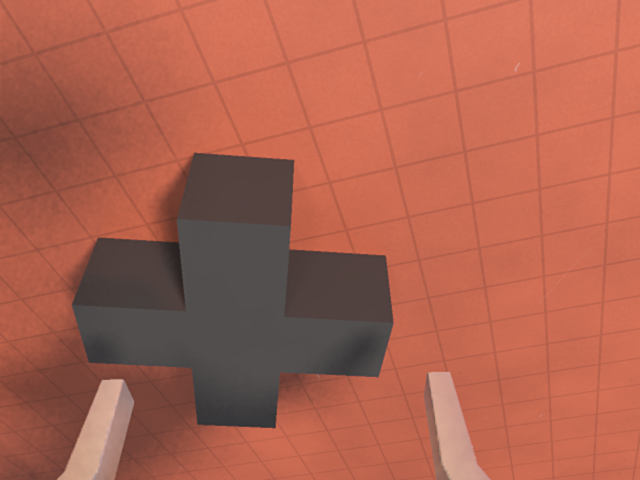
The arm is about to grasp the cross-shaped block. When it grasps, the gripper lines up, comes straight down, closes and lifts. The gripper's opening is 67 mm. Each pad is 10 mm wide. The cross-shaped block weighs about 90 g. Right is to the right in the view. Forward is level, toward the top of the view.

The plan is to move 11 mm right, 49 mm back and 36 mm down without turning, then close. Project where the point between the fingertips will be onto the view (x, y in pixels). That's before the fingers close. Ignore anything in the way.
(324, 375)

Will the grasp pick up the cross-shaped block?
No

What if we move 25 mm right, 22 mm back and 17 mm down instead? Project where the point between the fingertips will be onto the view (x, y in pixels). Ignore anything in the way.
(374, 379)

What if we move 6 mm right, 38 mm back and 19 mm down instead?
(308, 404)

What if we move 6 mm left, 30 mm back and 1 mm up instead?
(258, 456)

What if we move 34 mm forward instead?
(267, 287)

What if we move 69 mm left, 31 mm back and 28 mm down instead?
(52, 363)

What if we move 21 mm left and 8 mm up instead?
(176, 420)

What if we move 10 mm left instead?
(232, 388)
